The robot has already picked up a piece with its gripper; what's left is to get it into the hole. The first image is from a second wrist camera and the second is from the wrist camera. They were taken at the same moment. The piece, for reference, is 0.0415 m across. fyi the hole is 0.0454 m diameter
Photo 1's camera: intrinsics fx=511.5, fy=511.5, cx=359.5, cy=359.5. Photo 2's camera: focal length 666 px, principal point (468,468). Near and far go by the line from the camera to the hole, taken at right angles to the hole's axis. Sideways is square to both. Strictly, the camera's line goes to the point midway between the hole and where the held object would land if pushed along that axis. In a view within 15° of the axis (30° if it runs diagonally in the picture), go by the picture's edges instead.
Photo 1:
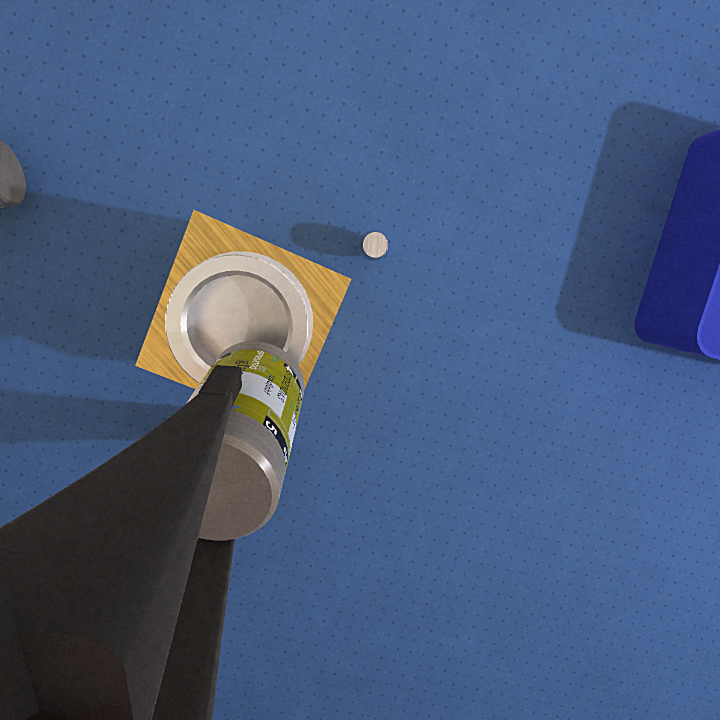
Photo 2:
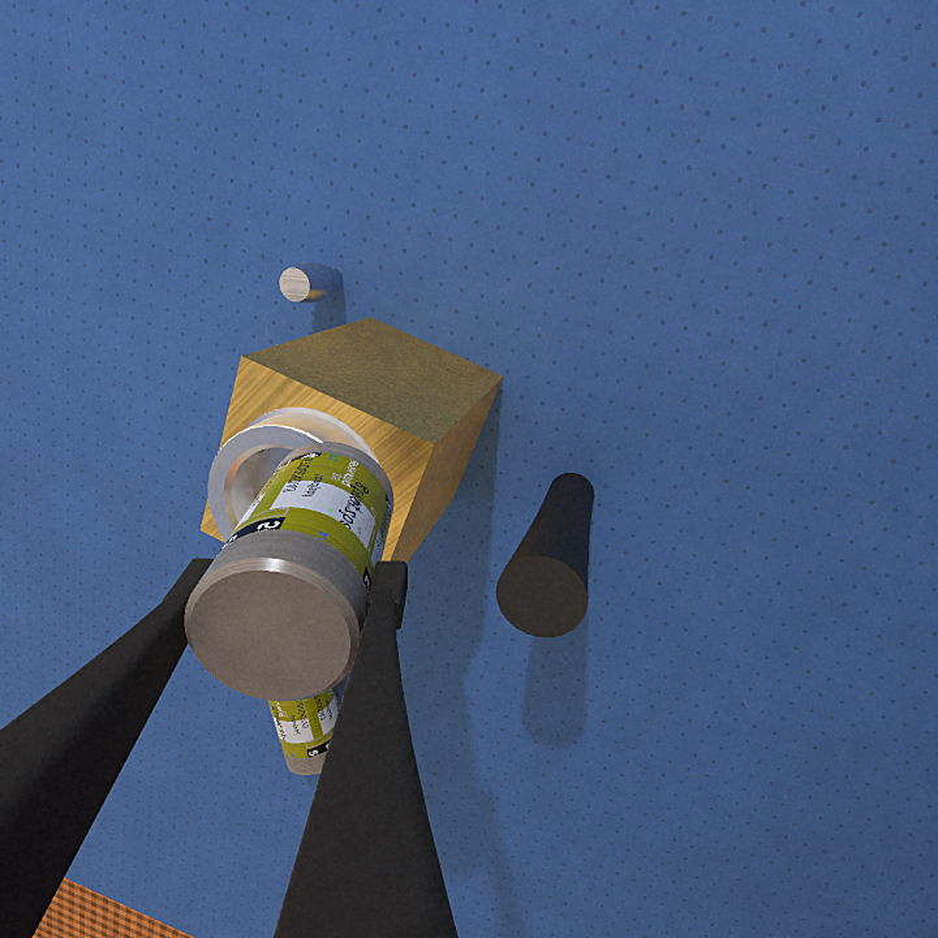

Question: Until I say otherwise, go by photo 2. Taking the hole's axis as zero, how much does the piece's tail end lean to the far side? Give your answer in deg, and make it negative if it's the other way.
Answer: -8
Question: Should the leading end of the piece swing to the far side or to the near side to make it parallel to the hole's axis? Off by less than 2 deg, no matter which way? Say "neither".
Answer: Near side
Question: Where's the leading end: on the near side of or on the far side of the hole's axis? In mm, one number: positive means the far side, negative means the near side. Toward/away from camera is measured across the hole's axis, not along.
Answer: -25
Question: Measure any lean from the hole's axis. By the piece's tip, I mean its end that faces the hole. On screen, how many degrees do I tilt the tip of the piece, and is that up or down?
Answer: 12°, down
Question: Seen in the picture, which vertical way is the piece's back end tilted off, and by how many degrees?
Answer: Down, 12°
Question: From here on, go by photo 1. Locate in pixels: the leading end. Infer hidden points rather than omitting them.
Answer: (257,383)
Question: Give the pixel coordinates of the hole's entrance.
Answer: (237,326)
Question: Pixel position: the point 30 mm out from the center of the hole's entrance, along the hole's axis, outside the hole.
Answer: (224,335)
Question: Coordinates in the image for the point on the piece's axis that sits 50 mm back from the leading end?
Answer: (230,445)
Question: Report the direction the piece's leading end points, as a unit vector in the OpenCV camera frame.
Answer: [0.01, -0.40, 0.92]
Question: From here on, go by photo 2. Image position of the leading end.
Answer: (333,496)
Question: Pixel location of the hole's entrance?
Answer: (284,509)
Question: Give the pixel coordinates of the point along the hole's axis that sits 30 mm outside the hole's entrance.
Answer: (237,544)
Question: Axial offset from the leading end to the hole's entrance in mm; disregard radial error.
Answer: 8 mm
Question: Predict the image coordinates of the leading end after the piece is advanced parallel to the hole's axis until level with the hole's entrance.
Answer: (343,488)
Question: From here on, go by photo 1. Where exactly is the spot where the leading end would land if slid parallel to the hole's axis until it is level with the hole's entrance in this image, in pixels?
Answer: (260,379)
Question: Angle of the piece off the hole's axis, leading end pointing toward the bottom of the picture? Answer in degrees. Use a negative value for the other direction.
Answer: -13
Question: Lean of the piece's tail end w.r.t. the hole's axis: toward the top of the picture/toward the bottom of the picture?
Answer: Down
